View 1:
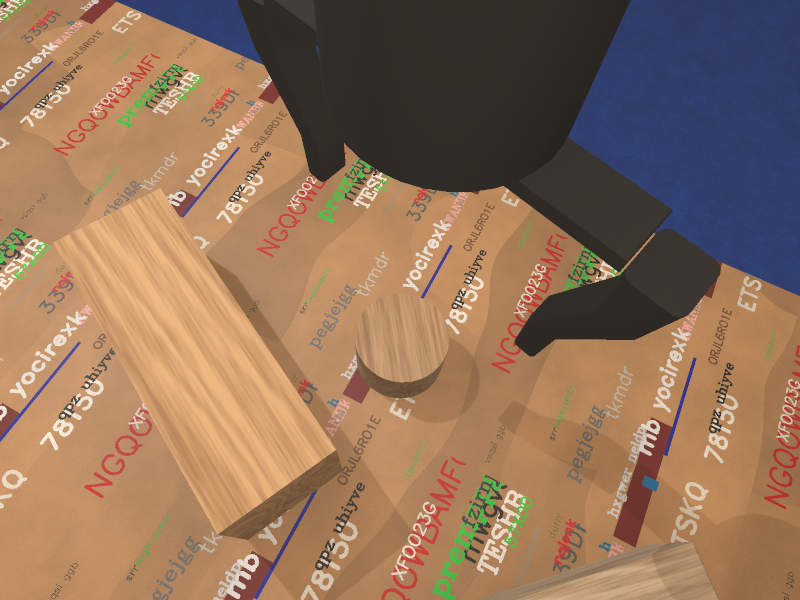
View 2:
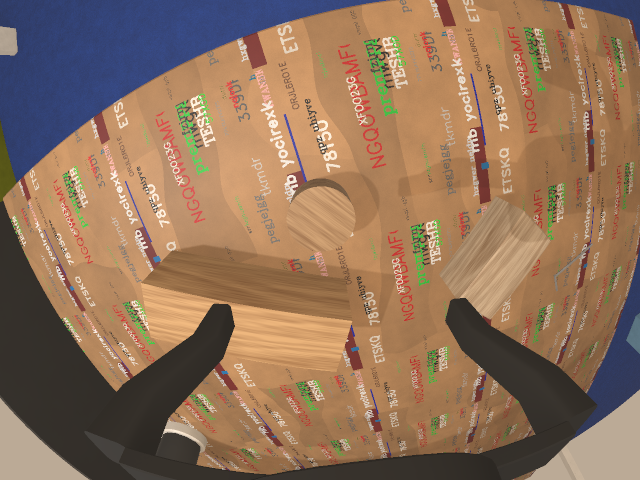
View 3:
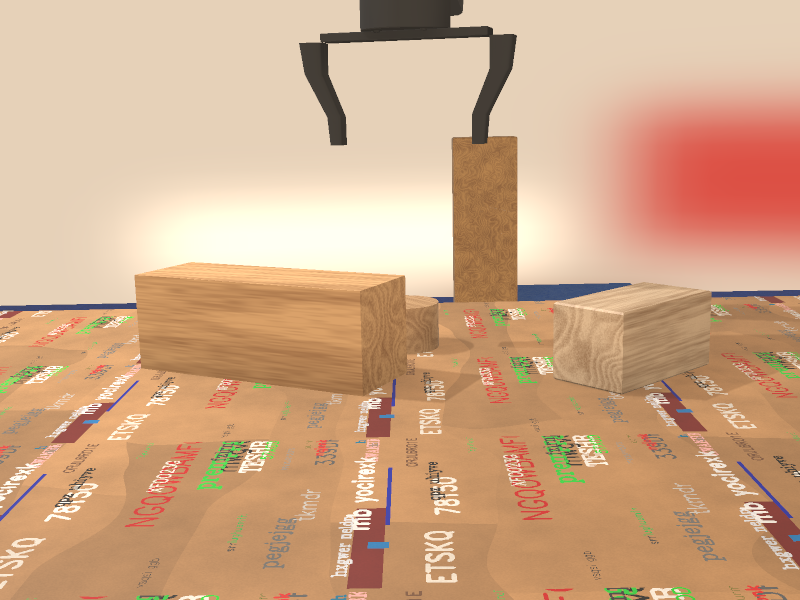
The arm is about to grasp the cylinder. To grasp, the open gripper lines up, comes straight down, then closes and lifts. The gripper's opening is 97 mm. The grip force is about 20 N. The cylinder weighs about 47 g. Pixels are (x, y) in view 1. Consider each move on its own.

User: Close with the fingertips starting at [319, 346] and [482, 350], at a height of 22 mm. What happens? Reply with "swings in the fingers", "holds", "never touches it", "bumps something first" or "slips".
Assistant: holds

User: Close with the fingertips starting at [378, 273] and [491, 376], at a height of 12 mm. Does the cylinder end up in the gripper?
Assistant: No.

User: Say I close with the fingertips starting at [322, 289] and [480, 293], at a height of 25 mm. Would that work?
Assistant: No.

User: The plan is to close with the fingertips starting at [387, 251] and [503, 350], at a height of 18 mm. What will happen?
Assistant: The fingers miss it, and close on air.

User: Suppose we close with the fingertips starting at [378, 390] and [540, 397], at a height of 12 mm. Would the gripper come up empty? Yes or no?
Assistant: Yes

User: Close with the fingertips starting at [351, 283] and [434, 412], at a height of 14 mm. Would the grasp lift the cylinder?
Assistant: Yes

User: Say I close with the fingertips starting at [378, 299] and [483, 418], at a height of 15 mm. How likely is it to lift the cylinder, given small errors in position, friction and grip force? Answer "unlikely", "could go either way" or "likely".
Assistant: likely

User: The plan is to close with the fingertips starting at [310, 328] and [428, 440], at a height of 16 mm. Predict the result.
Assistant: A finger catches its edge, and pushes it aside.

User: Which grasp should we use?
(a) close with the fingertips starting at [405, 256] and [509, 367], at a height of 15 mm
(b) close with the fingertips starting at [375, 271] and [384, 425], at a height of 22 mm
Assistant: (b)

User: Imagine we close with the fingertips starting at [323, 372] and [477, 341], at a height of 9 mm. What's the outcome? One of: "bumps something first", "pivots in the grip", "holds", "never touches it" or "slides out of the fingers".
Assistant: bumps something first

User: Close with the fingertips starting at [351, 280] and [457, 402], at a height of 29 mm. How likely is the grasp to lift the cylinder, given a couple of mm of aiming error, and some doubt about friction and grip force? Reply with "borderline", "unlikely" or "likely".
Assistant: likely

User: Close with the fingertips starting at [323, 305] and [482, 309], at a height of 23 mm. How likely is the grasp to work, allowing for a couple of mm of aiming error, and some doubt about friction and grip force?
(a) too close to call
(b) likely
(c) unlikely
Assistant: a
